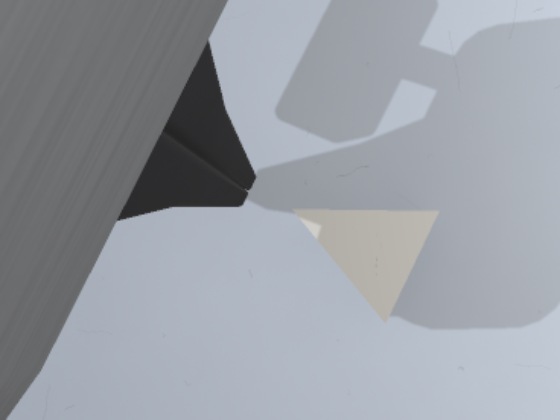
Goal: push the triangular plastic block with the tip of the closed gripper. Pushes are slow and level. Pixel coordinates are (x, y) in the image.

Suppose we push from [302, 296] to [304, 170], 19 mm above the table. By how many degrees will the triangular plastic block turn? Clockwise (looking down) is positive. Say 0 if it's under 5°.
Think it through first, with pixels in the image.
In the image, it goes mostly up.
The center of mass is at [371, 249].
The push's line passes left of the center of mass.
Pushing up, left of the center of mass, turns it clockwise.
Answer: 27
